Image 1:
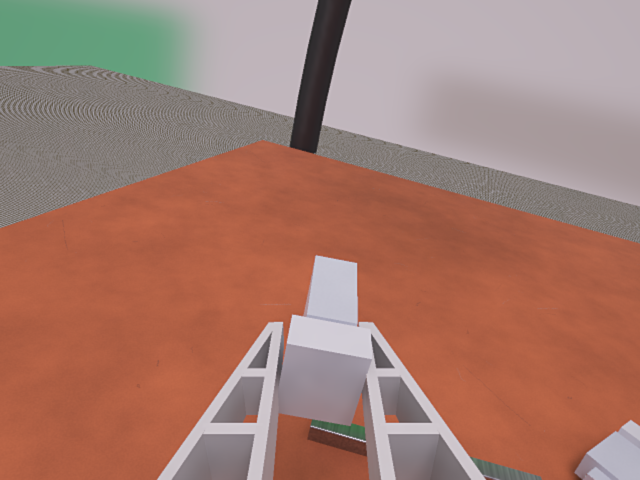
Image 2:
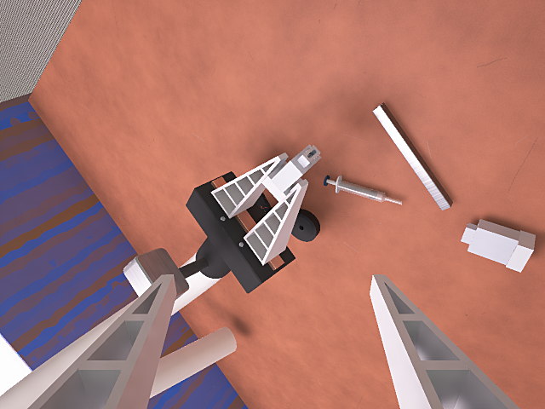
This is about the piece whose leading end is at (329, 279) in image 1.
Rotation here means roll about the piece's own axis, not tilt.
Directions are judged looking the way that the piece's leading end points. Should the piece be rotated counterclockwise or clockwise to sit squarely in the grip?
counterclockwise
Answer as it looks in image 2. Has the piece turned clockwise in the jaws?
no
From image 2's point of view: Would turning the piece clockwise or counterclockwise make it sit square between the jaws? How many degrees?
clockwise, 10 degrees
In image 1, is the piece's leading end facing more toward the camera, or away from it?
away
